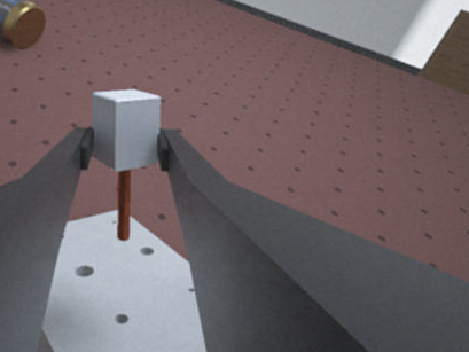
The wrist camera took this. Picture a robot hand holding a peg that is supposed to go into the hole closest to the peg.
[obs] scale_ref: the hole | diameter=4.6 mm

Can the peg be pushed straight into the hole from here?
Yes. It's lined up and straight, so slide it straight in.
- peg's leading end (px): (123, 238)
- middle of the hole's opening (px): (121, 318)
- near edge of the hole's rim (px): (121, 323)
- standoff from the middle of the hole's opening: 29.0 mm
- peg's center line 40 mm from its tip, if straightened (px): (125, 121)
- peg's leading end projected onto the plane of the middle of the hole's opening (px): (122, 318)
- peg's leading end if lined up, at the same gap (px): (122, 238)
